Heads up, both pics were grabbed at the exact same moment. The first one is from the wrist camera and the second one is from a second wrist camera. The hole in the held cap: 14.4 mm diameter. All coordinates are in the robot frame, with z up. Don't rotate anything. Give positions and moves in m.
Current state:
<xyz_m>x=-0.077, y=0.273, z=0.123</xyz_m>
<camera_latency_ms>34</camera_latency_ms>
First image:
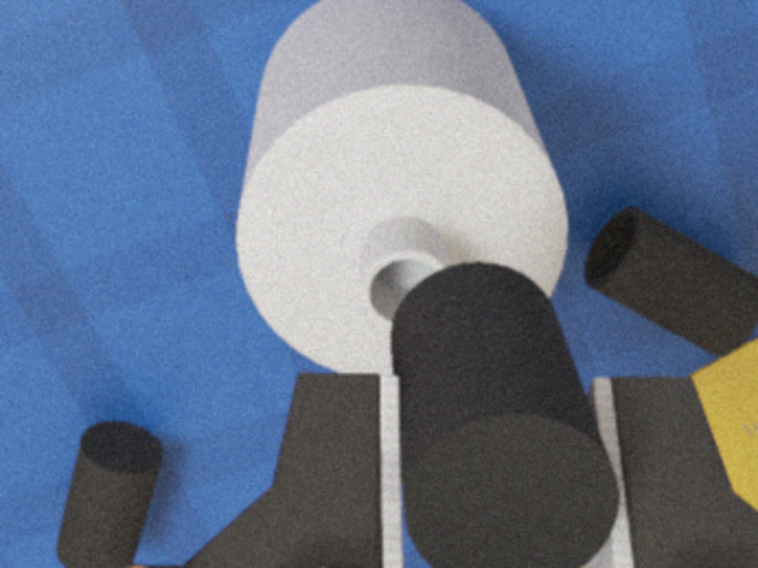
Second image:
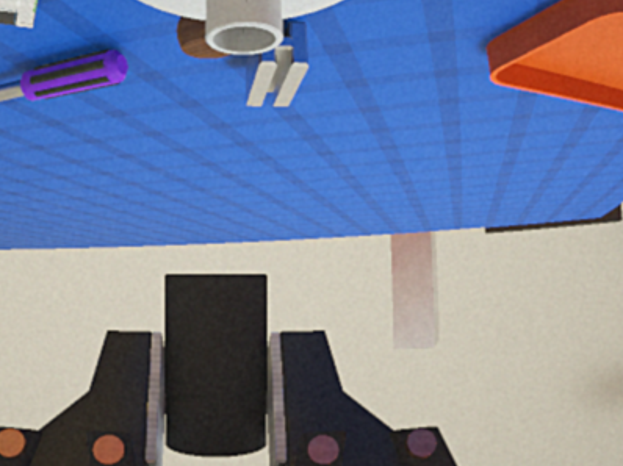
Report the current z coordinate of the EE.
0.123

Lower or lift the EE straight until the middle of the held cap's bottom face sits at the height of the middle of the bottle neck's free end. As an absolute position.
x=-0.077, y=0.273, z=0.086
